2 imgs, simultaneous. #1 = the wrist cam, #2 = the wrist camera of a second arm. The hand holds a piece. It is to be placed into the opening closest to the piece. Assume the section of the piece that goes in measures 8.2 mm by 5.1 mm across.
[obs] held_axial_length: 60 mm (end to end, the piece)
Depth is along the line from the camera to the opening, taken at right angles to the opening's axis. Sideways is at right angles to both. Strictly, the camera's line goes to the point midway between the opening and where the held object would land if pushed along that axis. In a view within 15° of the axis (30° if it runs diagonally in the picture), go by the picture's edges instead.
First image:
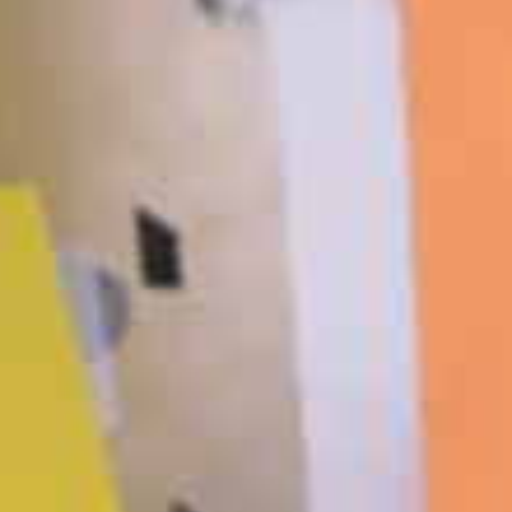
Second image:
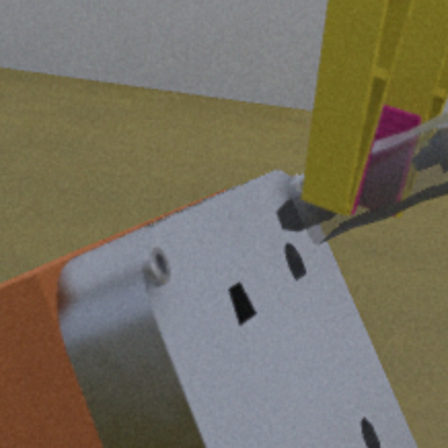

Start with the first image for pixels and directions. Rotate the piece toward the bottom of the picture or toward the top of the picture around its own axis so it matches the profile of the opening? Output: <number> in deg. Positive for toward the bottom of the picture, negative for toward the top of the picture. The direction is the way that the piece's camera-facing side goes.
3
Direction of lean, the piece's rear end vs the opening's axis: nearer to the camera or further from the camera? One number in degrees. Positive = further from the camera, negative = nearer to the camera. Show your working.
If it were straight, the piece would be seen about 55° from end-on
It's seen about 55° from end-on
Its rear end leans 55 - 55 = 0°
So: 0
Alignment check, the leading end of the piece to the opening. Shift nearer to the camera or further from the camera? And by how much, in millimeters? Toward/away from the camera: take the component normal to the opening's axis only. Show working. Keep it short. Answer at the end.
The first image: tip at (118, 297), opening at (158, 253)
The second image: tip at (282, 217), opening at (241, 302)
Let g be the gap along the axis, d the offset away from the first image's camera, and s the offset downward in the first image
s ≈ 2.0 mm
In the first image it looks 4.8 mm out along the axis: 0.8 g + 0.6 d = 4.8
In the second image it looks -10.0 mm across the axis (down is positive): 0.79 d - 0.61 s = -10.0
Solving: g = 14.3 mm, d = -11.1 mm
So: further, 11.1 mm
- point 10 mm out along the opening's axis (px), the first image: (81, 291)
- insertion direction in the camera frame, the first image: [0.79, -0.32, 0.51]
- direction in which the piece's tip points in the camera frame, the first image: [0.79, -0.32, 0.51]
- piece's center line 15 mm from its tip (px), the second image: (363, 185)
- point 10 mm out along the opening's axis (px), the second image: (293, 283)
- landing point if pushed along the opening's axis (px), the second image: (207, 247)
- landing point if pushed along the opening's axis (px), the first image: (234, 239)
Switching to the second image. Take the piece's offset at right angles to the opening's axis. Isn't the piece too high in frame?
Yes
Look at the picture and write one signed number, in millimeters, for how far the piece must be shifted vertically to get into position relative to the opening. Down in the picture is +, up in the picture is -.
+10.1 mm
